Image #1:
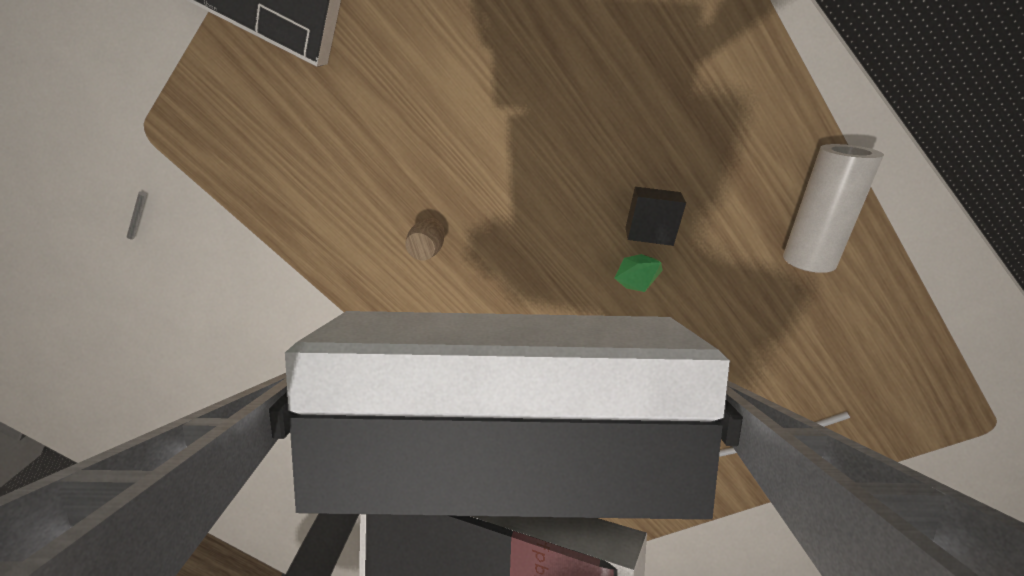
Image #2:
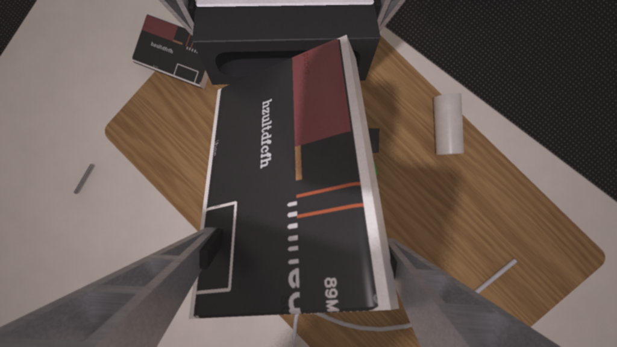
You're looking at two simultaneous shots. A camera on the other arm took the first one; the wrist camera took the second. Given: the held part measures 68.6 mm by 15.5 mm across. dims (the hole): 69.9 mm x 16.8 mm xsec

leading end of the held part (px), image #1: (489, 503)
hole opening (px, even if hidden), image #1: (505, 475)
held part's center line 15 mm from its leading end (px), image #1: (487, 565)
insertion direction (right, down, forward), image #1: [0.02, -0.98, -0.17]
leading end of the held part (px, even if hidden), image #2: (282, 75)
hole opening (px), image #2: (289, 63)
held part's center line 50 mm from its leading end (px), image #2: (283, 168)
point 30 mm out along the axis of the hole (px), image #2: (291, 117)
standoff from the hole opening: 7 mm
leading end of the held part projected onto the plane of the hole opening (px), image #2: (281, 63)
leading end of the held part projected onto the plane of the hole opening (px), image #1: (490, 475)

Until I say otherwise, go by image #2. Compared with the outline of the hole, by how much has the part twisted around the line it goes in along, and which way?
Anticlockwise, 27°.

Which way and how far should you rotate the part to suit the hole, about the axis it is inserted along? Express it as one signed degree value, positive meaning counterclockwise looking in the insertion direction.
-27°

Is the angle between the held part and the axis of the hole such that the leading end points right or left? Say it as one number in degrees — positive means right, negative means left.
1

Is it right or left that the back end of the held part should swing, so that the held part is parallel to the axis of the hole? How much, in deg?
right, 1 degree

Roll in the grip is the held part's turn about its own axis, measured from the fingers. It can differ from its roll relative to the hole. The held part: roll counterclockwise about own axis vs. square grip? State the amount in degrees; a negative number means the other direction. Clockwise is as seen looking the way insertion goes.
28

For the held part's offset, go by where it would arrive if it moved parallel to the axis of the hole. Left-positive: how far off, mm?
3 mm

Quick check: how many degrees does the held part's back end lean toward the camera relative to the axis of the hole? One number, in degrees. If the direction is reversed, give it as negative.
7

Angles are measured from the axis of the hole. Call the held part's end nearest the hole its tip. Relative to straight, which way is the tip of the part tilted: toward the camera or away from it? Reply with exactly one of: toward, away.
away

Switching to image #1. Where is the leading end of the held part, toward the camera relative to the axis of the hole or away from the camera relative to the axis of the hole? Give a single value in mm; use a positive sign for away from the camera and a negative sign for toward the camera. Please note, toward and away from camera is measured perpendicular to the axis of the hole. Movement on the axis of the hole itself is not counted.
0

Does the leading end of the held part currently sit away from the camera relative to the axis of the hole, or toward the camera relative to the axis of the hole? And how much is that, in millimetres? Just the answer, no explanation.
0 mm

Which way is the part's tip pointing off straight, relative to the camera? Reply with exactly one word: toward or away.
away

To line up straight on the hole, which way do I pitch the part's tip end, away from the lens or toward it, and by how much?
Toward the lens, 6°
